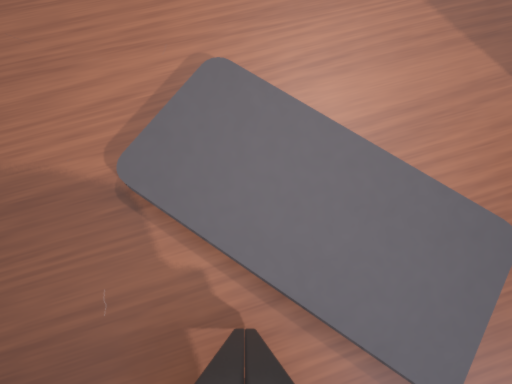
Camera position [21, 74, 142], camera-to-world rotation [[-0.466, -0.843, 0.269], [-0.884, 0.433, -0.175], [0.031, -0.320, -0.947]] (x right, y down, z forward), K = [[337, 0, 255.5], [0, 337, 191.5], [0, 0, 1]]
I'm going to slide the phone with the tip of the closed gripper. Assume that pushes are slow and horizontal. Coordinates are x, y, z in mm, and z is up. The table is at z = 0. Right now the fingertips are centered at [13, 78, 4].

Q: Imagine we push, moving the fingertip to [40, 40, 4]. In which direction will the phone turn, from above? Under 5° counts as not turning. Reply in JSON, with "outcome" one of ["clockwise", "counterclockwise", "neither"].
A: {"outcome": "neither"}

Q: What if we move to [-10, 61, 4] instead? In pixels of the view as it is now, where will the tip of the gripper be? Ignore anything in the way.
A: [314, 367]

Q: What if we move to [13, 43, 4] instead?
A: [325, 286]

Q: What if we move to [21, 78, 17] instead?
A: [235, 310]

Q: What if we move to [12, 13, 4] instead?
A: [388, 253]

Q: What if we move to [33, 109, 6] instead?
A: [145, 322]

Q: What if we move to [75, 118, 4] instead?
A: [89, 234]
